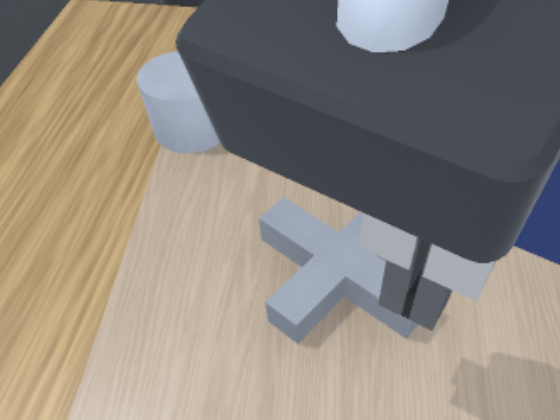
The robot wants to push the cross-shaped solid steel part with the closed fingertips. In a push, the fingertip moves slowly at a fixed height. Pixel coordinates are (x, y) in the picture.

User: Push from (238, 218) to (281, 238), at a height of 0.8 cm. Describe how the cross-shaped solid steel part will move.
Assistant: It slides along with almost no turn.

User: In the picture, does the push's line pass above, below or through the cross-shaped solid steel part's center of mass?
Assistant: Through it

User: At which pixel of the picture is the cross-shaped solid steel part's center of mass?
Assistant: (341, 264)

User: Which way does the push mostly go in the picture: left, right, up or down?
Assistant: right
